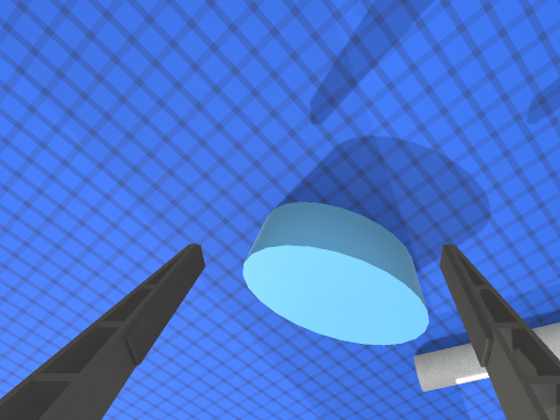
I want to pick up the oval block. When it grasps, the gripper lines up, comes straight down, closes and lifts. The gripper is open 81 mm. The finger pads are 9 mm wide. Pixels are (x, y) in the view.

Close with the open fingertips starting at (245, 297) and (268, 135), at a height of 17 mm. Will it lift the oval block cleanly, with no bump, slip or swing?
No.
